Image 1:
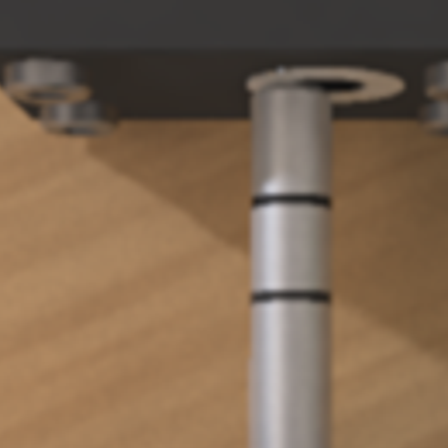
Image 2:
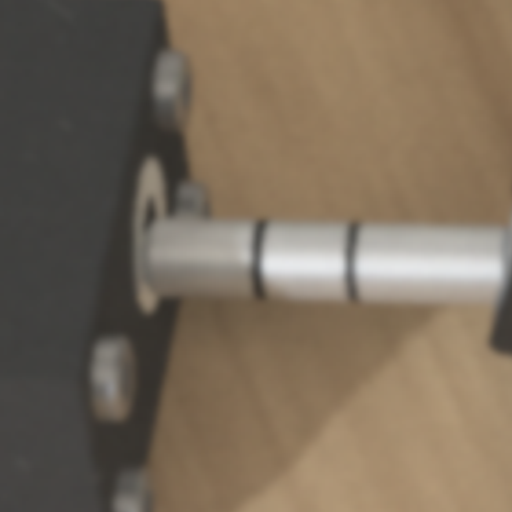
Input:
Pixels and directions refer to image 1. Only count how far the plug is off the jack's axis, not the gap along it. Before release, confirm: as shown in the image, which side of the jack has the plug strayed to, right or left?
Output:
Left
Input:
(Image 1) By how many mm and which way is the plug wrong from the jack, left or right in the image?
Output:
2.7 mm left
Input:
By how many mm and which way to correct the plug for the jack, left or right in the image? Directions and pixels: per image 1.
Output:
2.7 mm right
